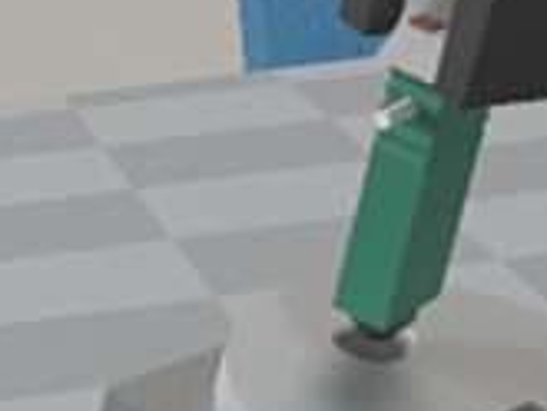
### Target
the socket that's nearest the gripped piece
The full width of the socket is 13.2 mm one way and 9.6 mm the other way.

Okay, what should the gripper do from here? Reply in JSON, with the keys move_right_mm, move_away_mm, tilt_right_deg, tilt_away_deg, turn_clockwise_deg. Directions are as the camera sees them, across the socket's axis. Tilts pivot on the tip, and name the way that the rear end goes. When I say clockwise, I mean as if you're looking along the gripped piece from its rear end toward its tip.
{"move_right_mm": -0.1, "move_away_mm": 0.1, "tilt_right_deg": 0, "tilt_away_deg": 0, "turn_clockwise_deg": 9}
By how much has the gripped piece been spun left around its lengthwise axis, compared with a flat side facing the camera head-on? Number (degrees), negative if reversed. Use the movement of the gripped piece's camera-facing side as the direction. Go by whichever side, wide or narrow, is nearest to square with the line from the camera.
24
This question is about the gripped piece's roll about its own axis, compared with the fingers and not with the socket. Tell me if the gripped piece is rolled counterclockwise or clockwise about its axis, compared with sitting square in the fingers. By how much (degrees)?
Counterclockwise, 22°
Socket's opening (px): (375, 340)
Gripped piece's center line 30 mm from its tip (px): (424, 155)
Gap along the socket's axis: 1.3 mm
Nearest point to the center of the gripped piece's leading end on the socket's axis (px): (377, 332)
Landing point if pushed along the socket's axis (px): (376, 340)
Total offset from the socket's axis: 0.1 mm
